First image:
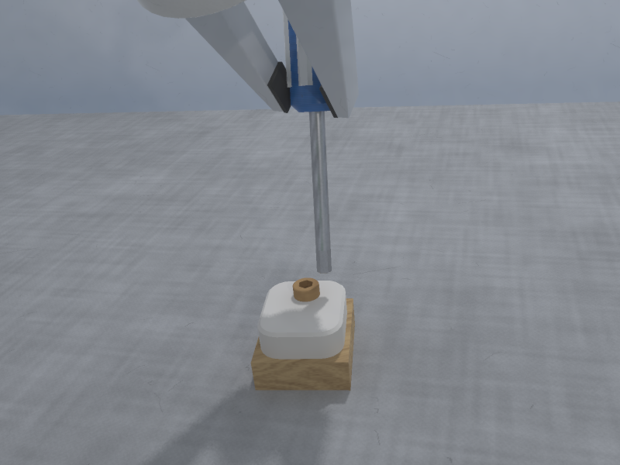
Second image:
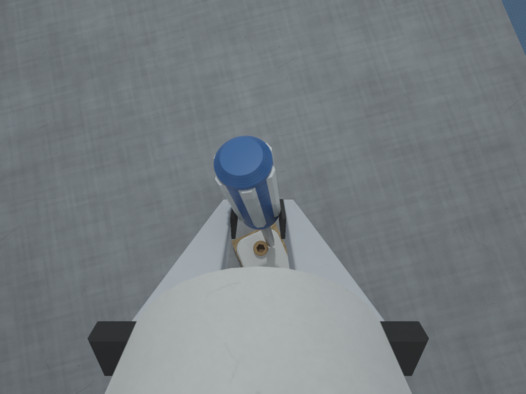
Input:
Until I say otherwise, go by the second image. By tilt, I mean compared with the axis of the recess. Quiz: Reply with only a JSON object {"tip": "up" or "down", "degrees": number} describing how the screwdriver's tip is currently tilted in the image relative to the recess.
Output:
{"tip": "down", "degrees": 14}

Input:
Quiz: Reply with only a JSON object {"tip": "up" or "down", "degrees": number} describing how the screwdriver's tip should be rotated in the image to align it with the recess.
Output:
{"tip": "up", "degrees": 14}

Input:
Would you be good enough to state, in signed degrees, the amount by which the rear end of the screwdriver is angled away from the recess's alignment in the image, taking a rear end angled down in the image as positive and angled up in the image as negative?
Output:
-14°

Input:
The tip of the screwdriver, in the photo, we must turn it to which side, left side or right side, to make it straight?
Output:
left

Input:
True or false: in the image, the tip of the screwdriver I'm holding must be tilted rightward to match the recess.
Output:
False

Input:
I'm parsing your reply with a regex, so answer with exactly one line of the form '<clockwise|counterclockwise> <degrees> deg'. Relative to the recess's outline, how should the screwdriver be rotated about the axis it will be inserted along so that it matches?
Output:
counterclockwise 23 deg

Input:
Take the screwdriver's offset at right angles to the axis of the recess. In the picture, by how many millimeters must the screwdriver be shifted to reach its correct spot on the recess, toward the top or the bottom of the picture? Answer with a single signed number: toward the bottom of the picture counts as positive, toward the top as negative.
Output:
+4 mm

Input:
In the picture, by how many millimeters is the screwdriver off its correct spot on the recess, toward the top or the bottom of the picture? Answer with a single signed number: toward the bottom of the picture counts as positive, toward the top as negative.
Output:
-4 mm

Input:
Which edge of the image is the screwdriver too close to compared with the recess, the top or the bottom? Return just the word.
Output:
top

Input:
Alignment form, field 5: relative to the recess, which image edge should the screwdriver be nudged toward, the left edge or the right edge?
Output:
Left edge

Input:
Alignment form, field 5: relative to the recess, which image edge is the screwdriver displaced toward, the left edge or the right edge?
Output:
Right edge
